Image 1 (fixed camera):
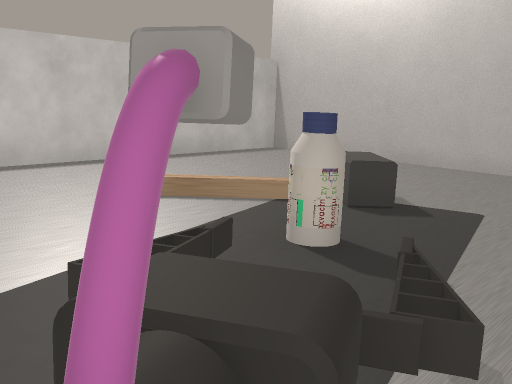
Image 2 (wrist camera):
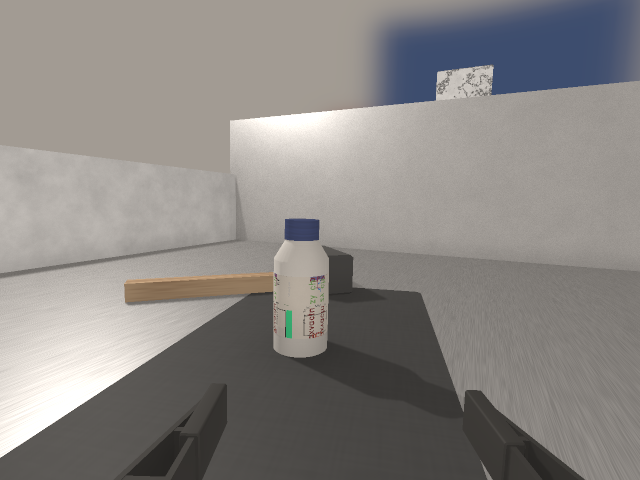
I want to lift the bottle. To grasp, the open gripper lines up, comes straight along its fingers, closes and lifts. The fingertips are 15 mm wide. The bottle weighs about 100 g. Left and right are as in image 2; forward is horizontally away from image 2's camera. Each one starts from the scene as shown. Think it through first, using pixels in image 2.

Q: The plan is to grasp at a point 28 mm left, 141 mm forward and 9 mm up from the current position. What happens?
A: Open fingertips: [239, 290] and [357, 293]
Their height above the table: 48 mm
Way in: clear.
The fingers overlap it by 17 mm from their tips.
Width at the pads: 42 mm
Once gripped, the pads press on it about 20° from head-on.
Weight: about 100 g
Center of mass: [301, 292]
The pads can hold that.
Answer: It's held firmly, and lifts cleanly.

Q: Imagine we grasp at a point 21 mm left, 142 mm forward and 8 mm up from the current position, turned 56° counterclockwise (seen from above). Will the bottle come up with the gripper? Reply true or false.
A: Open fingertips: [265, 307] and [337, 282]
Their height above the table: 46 mm
Way in: clear.
The fingers overlap it by 16 mm from their tips.
Width at the pads: 42 mm
Once gripped, the pads press on it about 20° from head-on.
Weight: about 100 g
Center of mass: [301, 292]
The pads can hold that.
Answer: true

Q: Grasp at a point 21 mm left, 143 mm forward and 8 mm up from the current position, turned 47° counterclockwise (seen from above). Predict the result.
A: Open fingertips: [259, 305] and [344, 284]
Their height above the table: 46 mm
Way in: clear.
The fingers overlap it by 16 mm from their tips.
Width at the pads: 42 mm
Once gripped, the pads press on it about 20° from head-on.
Weight: about 100 g
Center of mass: [301, 292]
The pads can hold that.
Answer: It's held firmly, and lifts cleanly.

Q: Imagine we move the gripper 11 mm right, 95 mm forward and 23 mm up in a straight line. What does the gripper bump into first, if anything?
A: Path of the gripper's tip: [344, 406] to [352, 291]
Height above the table: 38 mm to 61 mm
Nothing is in the way.
Answer: Nothing
